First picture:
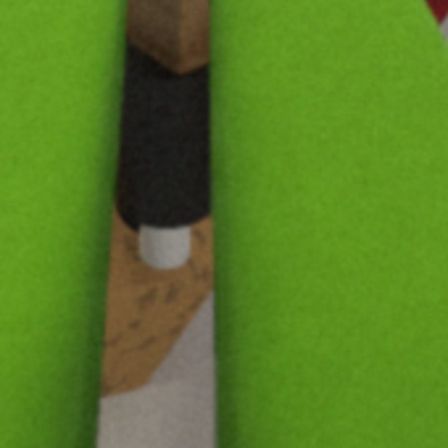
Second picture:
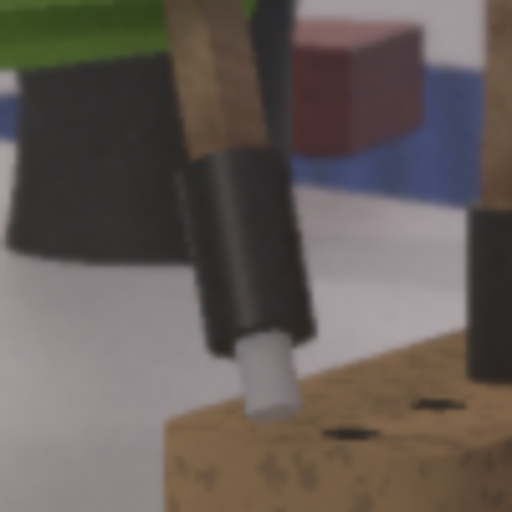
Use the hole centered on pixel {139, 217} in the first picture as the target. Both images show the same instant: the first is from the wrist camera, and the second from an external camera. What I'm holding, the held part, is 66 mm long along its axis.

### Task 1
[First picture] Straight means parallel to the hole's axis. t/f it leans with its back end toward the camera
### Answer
true
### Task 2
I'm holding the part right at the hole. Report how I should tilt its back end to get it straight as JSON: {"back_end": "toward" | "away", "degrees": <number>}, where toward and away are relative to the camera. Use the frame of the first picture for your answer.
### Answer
{"back_end": "away", "degrees": 10}
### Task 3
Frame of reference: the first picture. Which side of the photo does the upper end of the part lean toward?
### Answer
The left.
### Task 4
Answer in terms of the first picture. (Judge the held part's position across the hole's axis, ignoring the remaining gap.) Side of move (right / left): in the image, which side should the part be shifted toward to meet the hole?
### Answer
Left
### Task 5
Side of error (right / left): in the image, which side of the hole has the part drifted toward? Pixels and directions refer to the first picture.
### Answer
Right
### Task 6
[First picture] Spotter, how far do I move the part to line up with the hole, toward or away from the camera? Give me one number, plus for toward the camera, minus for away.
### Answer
-6.7 mm
